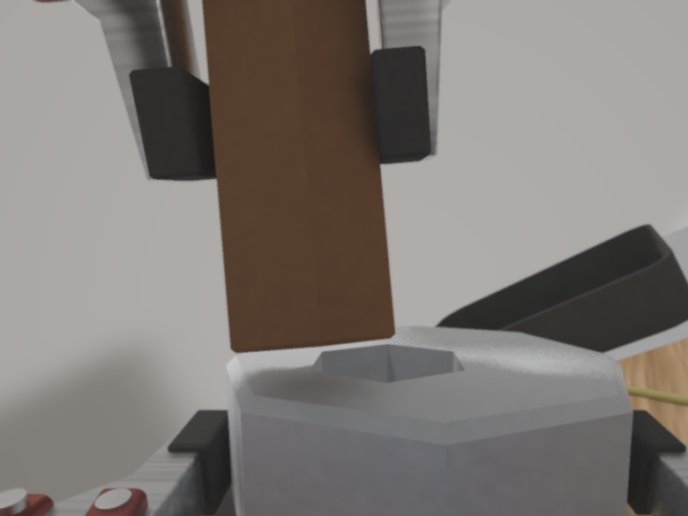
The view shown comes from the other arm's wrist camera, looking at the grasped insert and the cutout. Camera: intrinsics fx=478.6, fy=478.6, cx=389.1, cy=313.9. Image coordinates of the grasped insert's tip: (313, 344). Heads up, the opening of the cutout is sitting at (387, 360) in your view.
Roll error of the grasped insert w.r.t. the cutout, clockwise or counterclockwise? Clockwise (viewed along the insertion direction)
counterclockwise

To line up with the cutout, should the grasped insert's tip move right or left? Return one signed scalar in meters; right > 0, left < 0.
0.0126

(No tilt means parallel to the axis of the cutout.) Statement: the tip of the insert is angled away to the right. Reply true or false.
true

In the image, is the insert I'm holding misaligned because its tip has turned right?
Yes

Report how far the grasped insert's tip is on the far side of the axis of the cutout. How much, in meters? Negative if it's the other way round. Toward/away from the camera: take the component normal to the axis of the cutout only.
-0.0146

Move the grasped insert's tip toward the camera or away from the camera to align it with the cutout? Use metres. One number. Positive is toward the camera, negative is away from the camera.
-0.0146

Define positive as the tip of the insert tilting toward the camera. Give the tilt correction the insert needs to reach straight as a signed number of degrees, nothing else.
-9
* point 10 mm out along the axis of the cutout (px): (387, 307)
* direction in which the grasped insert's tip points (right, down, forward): [0.09, 1.00, -0.02]
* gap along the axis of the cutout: 0.0061 m
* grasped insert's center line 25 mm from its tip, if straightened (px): (309, 178)
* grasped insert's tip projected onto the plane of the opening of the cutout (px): (314, 382)
